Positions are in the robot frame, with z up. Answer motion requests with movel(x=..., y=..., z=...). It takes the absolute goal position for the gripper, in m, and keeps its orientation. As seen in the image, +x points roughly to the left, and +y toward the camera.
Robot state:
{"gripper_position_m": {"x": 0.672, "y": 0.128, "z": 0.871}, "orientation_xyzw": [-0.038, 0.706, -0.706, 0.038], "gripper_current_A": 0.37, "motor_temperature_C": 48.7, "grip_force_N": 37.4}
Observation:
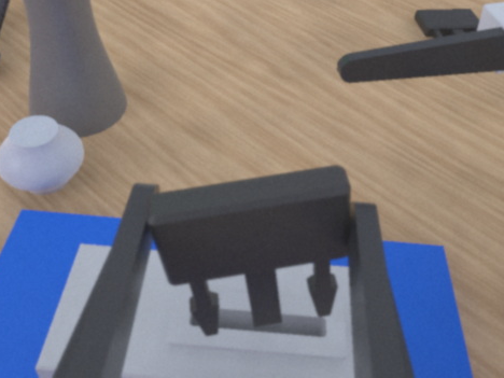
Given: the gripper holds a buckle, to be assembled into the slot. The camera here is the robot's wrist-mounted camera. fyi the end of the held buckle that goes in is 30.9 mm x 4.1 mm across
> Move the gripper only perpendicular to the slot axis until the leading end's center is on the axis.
movel(x=0.674, y=0.125, z=0.871)

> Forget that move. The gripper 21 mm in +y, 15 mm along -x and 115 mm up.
movel(x=0.657, y=0.149, z=0.986)
